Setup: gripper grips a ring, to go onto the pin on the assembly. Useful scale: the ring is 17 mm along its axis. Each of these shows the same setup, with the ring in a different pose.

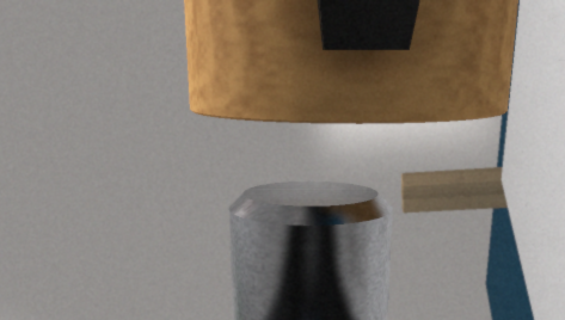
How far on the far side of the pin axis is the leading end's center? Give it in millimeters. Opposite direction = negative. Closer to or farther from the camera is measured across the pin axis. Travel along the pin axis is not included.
12.6
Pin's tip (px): (310, 192)
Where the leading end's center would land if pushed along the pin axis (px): (344, 177)
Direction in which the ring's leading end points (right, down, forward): [0.00, 0.94, 0.33]

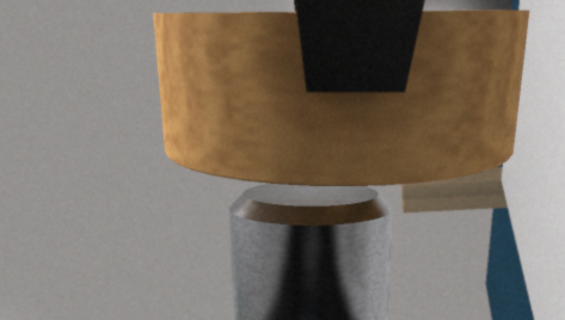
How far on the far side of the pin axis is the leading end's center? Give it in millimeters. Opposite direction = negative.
2.1
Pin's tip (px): (310, 192)
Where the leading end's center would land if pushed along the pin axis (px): (336, 189)
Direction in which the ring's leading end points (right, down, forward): [0.01, 0.92, 0.38]

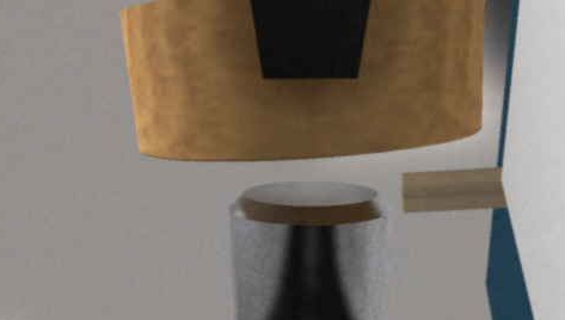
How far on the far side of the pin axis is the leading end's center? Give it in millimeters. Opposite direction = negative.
3.4
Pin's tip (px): (310, 192)
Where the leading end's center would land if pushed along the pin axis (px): (309, 188)
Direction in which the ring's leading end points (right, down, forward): [0.07, 0.95, 0.32]

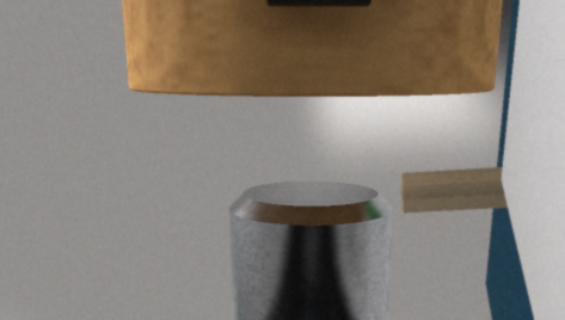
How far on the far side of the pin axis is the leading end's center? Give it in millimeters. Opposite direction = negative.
0.0
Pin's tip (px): (310, 192)
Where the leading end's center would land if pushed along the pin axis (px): (310, 192)
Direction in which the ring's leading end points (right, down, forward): [0.00, 0.95, 0.32]

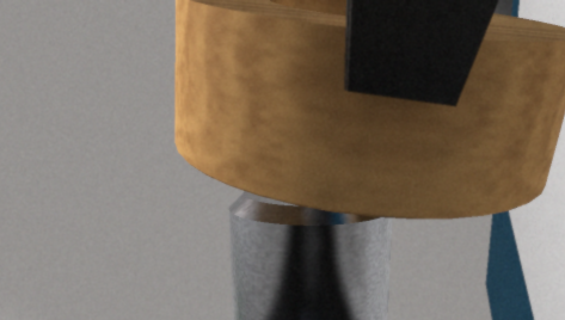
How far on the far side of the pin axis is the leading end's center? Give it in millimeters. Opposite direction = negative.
-4.0
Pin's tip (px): (310, 192)
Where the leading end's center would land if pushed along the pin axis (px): (357, 198)
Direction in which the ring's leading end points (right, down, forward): [-0.09, 0.89, 0.45]

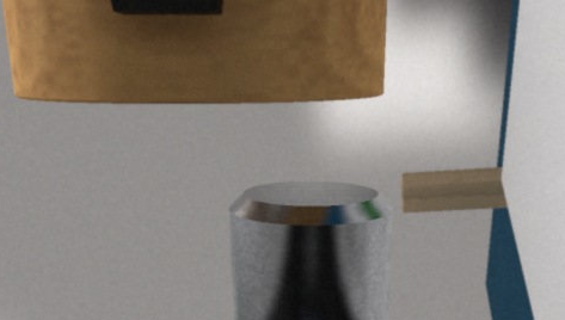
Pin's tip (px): (310, 192)
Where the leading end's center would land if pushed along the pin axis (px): (209, 192)
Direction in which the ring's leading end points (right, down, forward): [0.00, 0.95, 0.32]

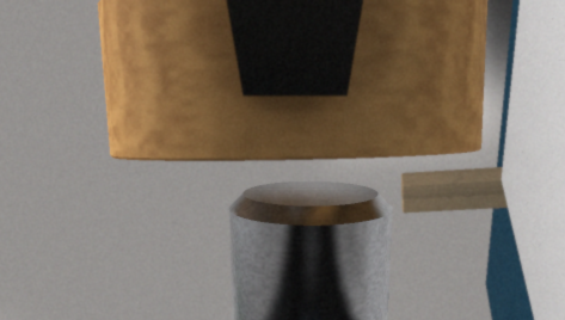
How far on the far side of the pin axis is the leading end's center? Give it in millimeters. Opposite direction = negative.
-3.9
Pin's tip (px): (310, 192)
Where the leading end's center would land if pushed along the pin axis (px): (296, 197)
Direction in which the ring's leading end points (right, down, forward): [0.02, 0.97, 0.23]

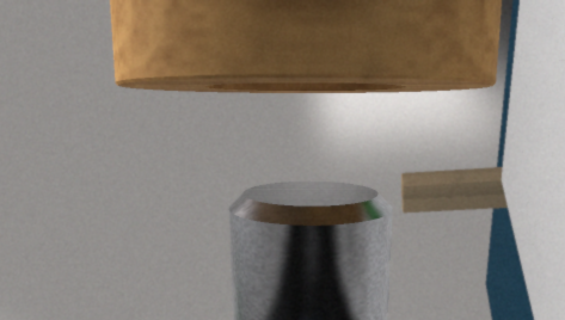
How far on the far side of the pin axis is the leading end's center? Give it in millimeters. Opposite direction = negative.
-3.3
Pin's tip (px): (310, 192)
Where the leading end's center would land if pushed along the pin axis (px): (304, 196)
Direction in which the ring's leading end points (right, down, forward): [0.00, 0.97, 0.25]
